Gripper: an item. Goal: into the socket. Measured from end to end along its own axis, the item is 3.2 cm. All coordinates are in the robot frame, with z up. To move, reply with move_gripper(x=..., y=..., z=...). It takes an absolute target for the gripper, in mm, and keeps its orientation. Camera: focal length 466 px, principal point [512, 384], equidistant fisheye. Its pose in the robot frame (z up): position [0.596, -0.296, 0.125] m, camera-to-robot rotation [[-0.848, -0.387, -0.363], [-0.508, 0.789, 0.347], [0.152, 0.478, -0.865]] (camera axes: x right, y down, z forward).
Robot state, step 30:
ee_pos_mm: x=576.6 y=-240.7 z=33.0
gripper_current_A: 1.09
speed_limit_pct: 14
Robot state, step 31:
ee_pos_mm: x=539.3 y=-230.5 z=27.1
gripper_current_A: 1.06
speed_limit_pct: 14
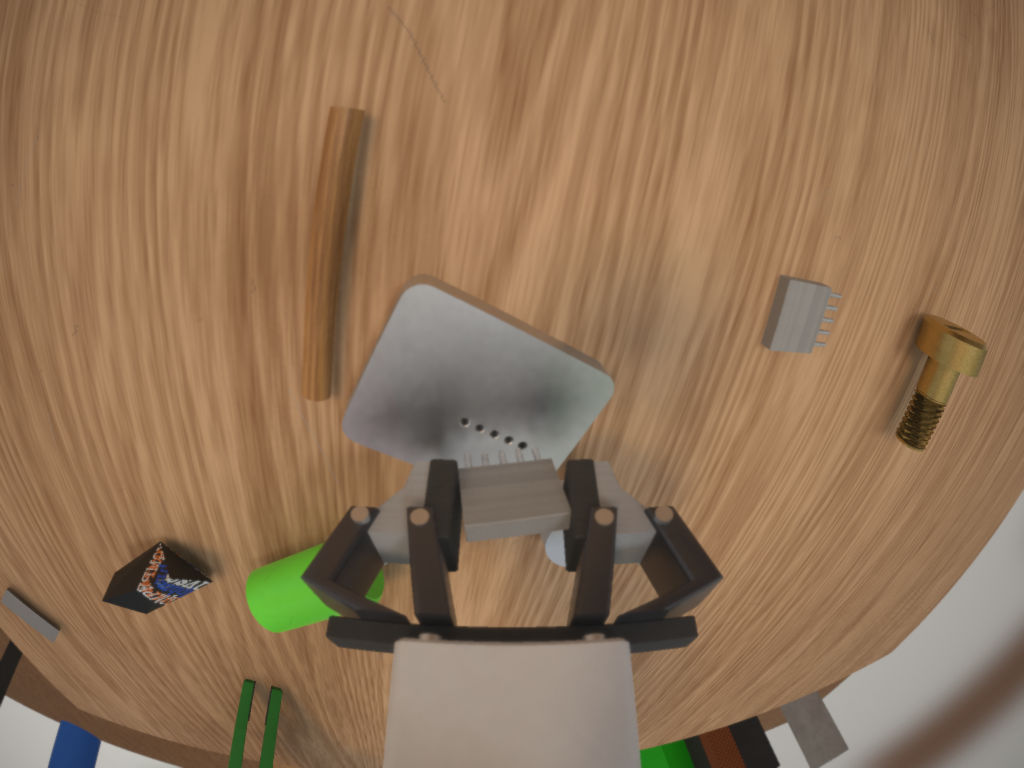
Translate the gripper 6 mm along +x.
move_gripper(x=545.3, y=-230.5, z=27.1)
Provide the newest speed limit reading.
14%
